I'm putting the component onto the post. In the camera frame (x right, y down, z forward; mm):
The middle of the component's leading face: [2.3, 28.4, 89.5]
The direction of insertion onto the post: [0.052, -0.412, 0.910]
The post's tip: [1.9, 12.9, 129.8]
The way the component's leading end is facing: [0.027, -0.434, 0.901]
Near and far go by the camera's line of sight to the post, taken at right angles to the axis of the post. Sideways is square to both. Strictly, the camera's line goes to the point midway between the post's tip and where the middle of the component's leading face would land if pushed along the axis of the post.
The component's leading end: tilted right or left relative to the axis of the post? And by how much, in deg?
1° left
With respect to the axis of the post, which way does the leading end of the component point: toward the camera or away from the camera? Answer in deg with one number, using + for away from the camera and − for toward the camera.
-1
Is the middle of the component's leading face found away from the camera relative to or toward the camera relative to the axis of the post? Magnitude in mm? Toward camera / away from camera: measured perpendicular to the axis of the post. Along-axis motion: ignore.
3 mm toward
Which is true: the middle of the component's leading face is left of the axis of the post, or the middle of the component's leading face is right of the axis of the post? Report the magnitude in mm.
3 mm right
